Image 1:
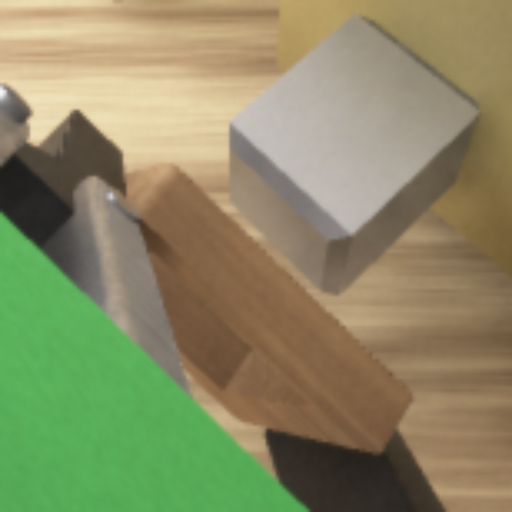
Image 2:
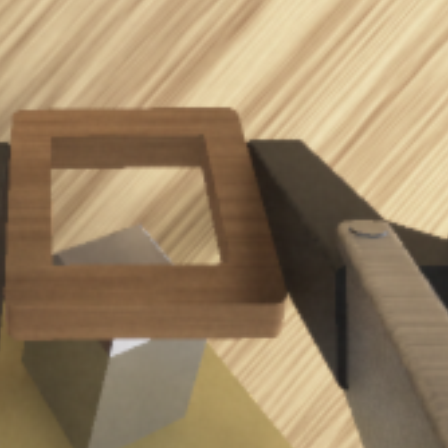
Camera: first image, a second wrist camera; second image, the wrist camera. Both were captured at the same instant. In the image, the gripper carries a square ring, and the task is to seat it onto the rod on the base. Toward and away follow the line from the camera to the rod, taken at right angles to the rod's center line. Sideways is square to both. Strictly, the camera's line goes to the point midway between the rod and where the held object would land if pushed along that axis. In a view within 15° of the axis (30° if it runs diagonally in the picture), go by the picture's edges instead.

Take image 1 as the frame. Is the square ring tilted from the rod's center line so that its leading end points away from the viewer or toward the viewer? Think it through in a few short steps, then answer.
If it were straight, the square ring would be seen about 76° from end-on
It's seen about 74° from end-on
Its back end leans 76 - 74 = 2° toward the viewer, so its leading end points away from the viewer
=> Away
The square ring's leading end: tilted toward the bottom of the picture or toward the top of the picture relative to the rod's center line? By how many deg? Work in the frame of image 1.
Up, 10°
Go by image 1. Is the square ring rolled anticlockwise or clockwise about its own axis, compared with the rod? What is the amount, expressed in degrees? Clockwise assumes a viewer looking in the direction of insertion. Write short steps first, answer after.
Across its leading end, its midline runs from (115, 175) to (334, 387)
Matched to the rod, that would run from (105, 195) to (359, 378)
So it's rolled about 30° clockwise
=> Clockwise, 30°
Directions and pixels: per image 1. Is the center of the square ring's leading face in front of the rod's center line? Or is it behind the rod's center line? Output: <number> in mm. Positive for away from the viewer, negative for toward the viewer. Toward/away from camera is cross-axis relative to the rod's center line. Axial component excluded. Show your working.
Image 1: leading end at (224, 281), rod at (275, 219)
Image 2: leading end at (132, 228), rod at (127, 275)
Let g be the gap along the axis, d the offset away from image 1's camera, and s the offset downward in image 1
s ≈ 1.5 mm
In image 1 it looks 10.6 mm out along the axis: 0.95 g + 0.3 d = 10.6
In image 2 it looks -1.0 mm across the axis (right is positive): -0.51 d - 0.86 s = -1.0
Solving: g = 11.3 mm, d = -0.6 mm
=> -0.6
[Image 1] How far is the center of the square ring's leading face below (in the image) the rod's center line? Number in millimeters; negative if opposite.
1.5
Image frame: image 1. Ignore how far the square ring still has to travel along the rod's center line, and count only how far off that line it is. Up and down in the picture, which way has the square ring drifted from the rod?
Down
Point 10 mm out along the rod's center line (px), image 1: (223, 267)
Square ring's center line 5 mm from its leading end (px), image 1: (203, 311)
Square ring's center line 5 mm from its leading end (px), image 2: (133, 207)
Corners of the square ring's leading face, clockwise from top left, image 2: (13, 141), (233, 139), (284, 339), (5, 341)
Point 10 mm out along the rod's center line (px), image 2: (138, 231)
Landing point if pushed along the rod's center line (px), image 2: (121, 279)
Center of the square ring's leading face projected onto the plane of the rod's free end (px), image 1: (283, 227)
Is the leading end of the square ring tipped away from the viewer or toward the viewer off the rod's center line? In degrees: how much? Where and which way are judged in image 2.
Away, 7°
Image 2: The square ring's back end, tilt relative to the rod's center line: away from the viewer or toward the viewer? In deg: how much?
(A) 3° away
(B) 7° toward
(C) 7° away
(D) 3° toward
B
